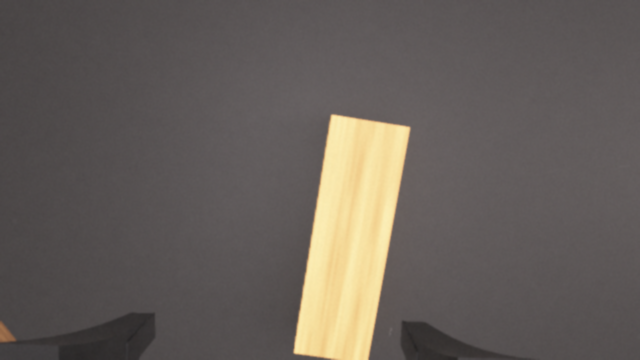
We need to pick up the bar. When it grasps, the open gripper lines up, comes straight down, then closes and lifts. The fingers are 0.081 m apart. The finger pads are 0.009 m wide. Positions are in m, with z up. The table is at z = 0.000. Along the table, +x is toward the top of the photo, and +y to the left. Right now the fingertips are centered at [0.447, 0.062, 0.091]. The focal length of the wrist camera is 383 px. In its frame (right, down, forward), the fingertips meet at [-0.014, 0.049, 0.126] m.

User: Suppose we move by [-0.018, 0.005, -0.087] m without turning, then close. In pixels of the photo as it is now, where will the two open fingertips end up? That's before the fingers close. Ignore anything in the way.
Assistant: [212, 279] and [357, 284]

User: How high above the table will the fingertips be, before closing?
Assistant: 0.004 m

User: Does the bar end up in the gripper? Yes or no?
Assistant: No
